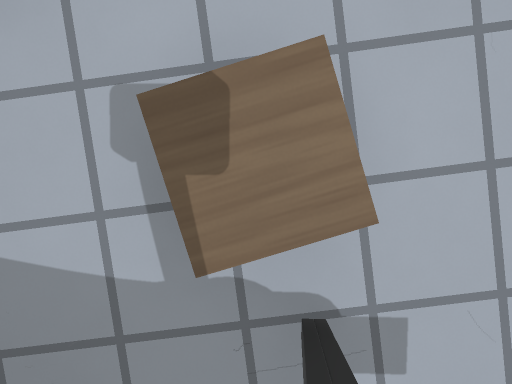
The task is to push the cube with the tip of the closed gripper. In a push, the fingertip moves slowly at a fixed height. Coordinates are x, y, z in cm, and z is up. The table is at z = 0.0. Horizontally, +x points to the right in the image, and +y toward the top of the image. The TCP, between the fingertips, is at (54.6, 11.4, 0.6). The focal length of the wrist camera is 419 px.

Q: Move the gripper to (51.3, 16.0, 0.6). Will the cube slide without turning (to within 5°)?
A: No
